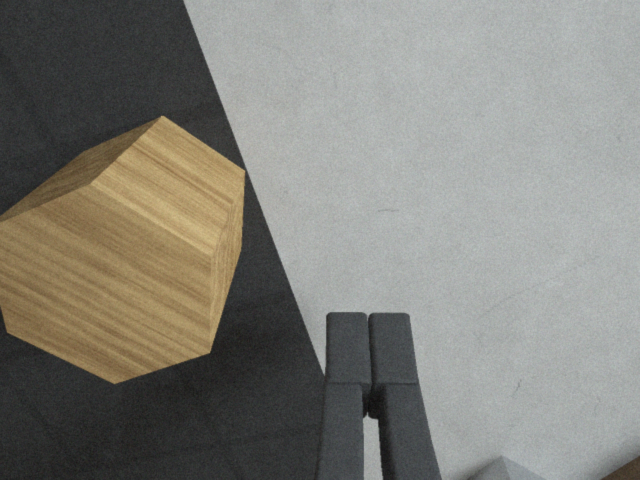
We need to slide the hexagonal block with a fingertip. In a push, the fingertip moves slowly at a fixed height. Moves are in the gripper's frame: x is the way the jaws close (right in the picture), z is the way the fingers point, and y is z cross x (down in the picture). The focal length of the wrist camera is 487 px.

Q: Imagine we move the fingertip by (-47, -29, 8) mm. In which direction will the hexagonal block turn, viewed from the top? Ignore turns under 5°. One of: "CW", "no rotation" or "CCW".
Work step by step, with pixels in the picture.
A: The push goes from (365, 333) to (150, 221).
In the picture, it goes mostly left.
The center of mass is at (140, 242). Projected to the push's height, it's at (135, 249).
The push's line passes above the center of mass.
Pushing left, above the center of mass, turns it counterclockwise.
Answer: CCW

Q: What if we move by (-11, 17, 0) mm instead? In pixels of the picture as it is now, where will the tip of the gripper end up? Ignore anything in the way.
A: (320, 368)
